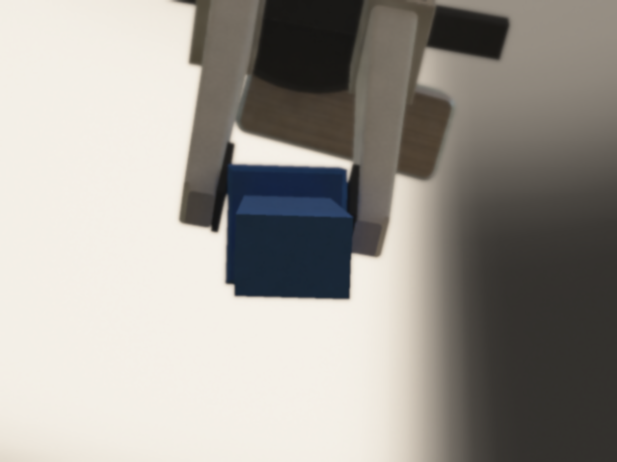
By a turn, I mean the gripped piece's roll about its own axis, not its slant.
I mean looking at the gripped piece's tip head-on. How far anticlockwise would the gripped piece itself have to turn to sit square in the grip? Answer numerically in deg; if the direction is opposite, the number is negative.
-8.3
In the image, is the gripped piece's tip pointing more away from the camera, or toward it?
toward
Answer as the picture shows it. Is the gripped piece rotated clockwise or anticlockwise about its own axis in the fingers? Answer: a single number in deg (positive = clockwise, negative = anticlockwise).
-8.3
